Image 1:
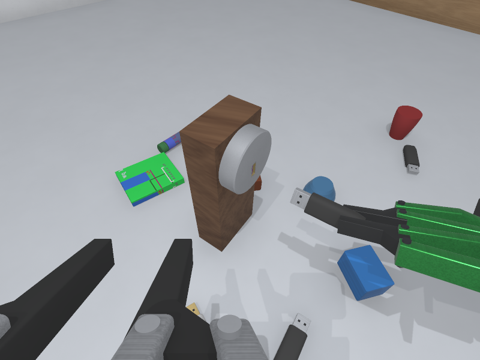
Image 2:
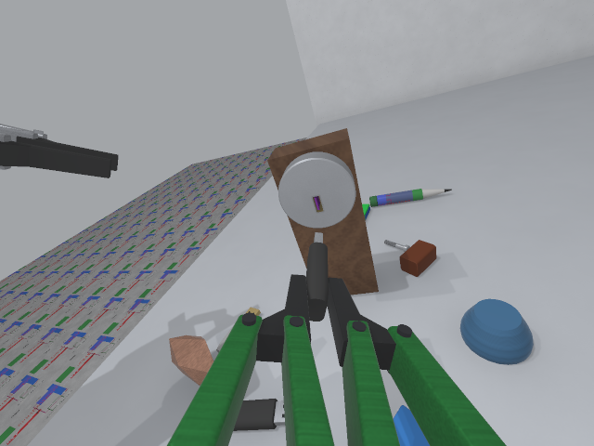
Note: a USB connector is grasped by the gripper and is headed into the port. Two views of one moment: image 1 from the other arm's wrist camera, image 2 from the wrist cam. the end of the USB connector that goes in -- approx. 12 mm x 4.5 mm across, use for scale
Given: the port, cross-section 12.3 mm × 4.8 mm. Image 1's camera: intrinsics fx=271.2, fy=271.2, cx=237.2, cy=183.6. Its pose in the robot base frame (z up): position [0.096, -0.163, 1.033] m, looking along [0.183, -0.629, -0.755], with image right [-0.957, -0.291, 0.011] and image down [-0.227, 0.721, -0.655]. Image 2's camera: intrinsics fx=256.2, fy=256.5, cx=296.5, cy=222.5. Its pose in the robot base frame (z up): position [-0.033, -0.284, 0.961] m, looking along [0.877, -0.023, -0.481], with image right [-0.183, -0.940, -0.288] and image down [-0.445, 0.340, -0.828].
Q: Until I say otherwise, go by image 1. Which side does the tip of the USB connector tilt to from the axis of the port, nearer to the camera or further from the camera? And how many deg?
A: Nearer, 1°
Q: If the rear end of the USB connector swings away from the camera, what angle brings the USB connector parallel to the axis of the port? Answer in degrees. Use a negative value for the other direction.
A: -1
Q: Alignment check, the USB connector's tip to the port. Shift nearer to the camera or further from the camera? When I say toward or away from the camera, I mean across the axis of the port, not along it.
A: Nearer
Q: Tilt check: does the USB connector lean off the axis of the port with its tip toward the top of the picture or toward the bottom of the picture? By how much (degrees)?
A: Down, 1°
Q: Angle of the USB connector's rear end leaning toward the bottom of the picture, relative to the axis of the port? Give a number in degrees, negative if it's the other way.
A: -1
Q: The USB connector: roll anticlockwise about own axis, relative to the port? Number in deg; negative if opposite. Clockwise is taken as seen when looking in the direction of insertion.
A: -22
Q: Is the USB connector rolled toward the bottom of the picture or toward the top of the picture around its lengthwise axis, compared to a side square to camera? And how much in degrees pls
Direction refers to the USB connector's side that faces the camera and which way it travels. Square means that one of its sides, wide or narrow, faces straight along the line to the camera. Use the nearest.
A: Hard to tell from this view: somewhere between 18° down and 47° down. I'd look again from closer, or from another side.
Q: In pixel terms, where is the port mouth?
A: [253, 169]
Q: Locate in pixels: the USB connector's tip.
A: [293, 194]
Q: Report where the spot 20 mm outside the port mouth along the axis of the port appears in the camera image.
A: [276, 180]
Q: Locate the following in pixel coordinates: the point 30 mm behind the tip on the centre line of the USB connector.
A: [332, 213]
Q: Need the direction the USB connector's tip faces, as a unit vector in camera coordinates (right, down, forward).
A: [-0.84, -0.42, 0.35]
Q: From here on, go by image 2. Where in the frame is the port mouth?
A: [318, 204]
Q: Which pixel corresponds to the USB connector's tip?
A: [317, 240]
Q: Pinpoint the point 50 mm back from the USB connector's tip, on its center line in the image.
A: [315, 310]
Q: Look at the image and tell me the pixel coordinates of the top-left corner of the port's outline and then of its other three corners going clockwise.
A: [312, 197], [319, 195], [323, 211], [316, 212]
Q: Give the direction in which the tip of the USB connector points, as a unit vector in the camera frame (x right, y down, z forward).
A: [0.09, -0.52, 0.85]
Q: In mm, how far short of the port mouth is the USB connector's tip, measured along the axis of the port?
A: 35 mm
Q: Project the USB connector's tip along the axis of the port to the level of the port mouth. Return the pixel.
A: [320, 211]
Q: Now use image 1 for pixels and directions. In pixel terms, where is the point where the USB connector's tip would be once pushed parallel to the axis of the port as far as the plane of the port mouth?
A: [253, 174]
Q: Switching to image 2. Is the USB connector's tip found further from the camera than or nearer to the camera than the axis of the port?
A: Further
